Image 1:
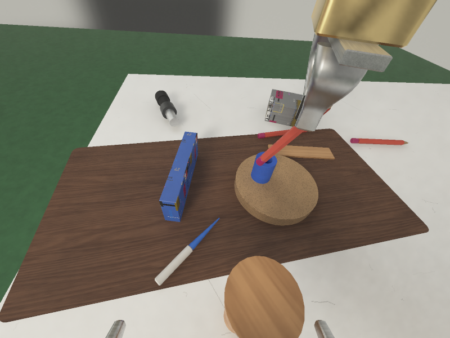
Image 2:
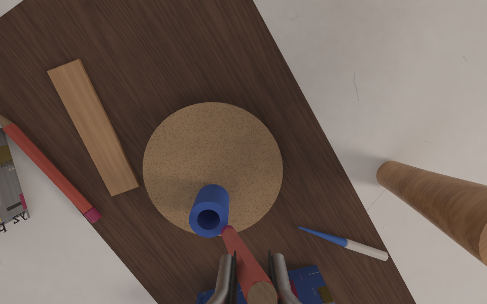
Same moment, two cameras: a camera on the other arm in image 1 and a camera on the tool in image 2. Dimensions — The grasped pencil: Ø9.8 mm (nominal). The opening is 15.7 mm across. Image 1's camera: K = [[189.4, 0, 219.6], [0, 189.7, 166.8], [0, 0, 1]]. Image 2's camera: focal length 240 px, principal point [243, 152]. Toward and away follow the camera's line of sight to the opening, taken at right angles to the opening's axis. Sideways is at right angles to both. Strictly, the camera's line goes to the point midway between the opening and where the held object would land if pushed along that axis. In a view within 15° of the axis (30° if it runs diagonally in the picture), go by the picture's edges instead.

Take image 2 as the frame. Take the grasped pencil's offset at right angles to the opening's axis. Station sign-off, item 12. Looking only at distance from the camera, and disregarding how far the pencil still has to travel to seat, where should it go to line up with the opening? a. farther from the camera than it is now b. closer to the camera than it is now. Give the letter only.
b

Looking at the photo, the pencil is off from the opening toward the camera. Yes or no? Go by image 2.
No

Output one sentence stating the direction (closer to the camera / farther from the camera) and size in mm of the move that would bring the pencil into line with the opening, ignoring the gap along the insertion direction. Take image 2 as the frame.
Move it 5.7 mm closer to the camera.

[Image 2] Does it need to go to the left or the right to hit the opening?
left

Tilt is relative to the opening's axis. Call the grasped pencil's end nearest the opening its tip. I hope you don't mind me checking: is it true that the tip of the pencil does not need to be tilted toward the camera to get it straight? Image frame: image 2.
No

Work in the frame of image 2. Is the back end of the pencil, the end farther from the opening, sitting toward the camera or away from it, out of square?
Toward the camera

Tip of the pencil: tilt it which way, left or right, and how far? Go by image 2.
4.2° to the right

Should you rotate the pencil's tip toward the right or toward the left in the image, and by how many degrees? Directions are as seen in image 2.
Toward the right, 4.2°
